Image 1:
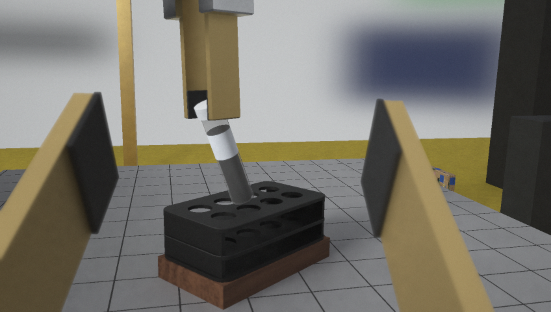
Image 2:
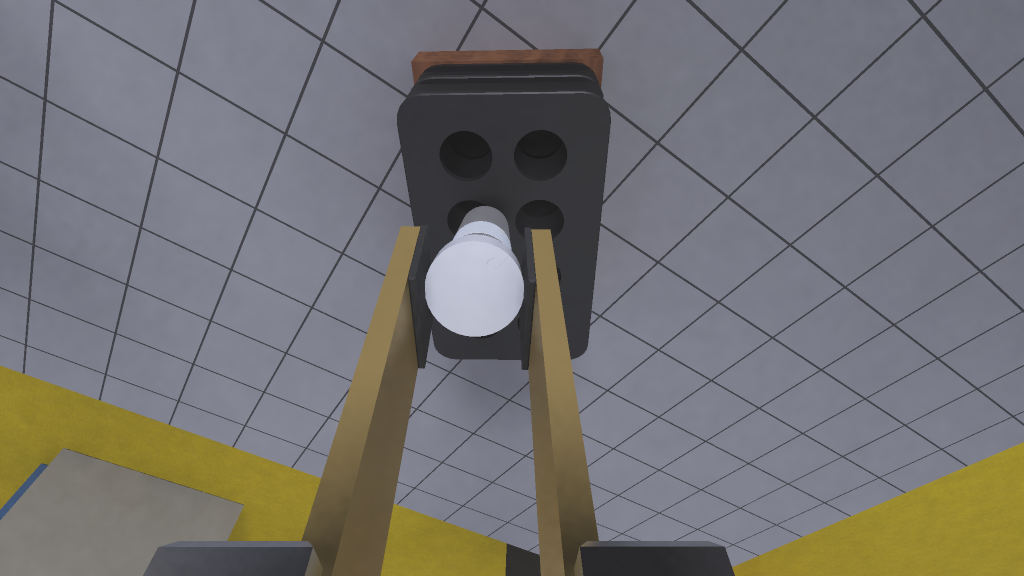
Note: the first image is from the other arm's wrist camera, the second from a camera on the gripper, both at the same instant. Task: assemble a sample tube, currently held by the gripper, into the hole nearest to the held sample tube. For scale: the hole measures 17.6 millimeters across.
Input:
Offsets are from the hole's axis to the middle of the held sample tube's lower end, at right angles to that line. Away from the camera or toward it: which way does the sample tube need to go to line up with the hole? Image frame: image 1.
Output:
toward

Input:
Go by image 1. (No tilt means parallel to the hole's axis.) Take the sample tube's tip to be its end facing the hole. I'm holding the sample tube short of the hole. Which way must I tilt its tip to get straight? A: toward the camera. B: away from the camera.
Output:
A

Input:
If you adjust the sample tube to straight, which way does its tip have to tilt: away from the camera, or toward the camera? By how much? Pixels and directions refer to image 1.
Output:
Toward the camera, 13.3 degrees

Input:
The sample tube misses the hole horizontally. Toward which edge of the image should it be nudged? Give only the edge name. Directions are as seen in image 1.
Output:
right

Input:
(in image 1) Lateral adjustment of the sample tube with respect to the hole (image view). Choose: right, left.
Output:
Right

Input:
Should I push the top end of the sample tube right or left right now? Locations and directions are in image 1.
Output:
Right
